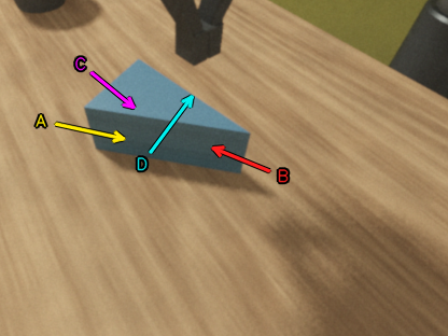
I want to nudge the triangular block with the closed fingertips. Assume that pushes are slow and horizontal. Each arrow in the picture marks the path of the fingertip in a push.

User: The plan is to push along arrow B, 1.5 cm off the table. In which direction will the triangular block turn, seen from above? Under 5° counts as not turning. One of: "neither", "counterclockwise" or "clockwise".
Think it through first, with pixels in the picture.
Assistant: The push goes from (269, 170) to (213, 148).
In the picture, it goes mostly left.
The center of mass is at (156, 119). Projected to the push's height, it's at (156, 124).
The push's line passes through the center of mass.
Pushing left, through the center of mass, slides it with almost no turn.
Answer: neither
